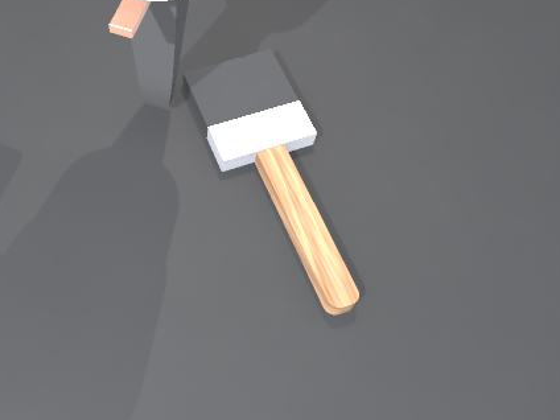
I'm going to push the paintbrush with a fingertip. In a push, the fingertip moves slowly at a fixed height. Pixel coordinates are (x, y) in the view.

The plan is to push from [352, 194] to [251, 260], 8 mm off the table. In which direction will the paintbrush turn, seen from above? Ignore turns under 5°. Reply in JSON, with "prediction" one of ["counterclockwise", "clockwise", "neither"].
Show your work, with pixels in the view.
In the view, it goes mostly left.
The center of mass is at [266, 146].
The push's line passes below the center of mass.
Pushing left, below the center of mass, turns it clockwise.
Answer: {"prediction": "clockwise"}
